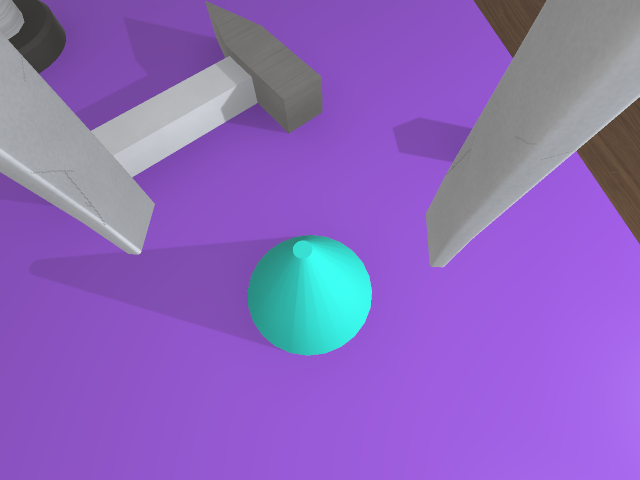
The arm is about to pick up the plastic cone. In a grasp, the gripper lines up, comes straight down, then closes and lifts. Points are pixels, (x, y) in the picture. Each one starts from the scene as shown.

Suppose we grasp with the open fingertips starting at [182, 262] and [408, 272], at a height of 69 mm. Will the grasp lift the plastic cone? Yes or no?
No

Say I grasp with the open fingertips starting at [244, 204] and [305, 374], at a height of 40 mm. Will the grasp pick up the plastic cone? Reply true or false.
false
